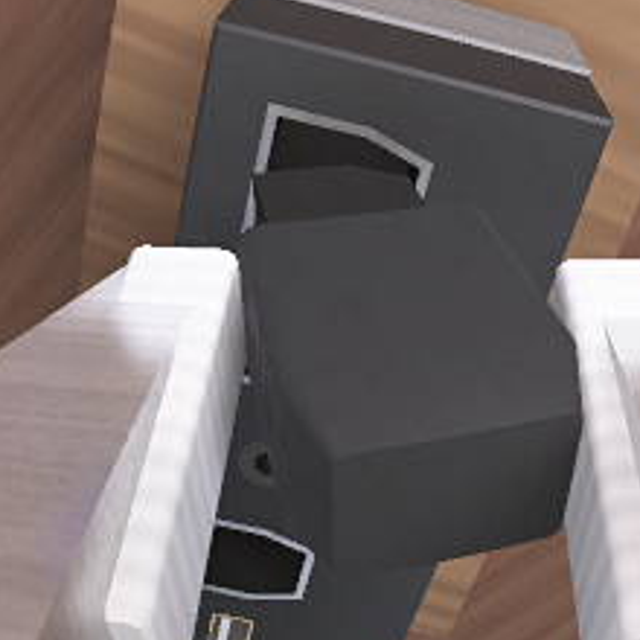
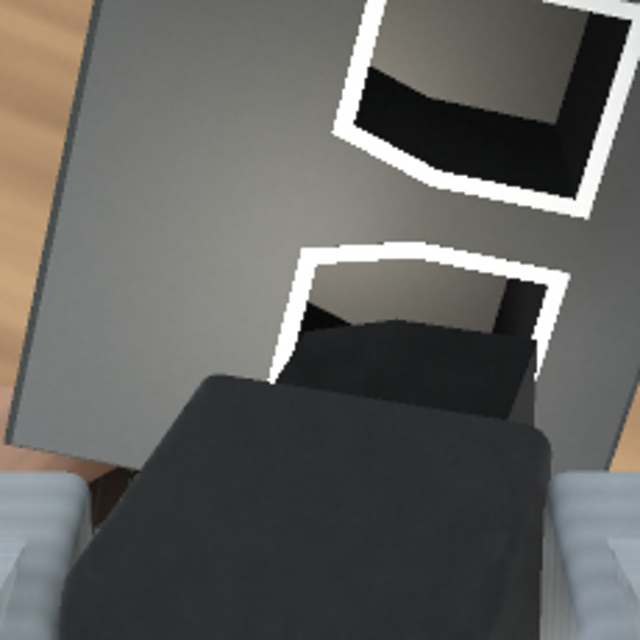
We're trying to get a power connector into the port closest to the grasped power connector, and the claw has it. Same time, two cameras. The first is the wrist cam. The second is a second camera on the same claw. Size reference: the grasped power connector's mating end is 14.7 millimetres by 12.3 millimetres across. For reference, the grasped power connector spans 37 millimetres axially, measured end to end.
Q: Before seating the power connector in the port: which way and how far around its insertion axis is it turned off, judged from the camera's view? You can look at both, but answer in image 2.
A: counterclockwise 13.1°

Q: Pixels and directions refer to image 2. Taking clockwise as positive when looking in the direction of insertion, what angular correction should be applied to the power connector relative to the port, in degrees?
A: 13.1°

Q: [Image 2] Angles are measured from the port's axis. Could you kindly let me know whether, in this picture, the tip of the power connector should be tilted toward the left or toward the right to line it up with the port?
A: The tip should be tilted toward the left.

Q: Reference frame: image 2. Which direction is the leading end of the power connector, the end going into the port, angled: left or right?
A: right

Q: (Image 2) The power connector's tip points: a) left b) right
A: b

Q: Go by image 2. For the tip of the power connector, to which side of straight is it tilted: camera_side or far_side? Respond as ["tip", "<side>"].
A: ["tip", "far_side"]

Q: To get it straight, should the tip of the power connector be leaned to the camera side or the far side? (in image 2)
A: Lean it 4.6° to the camera side.

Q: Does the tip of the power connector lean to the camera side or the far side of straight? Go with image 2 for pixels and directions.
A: It leans to the far side, by 4.6°.
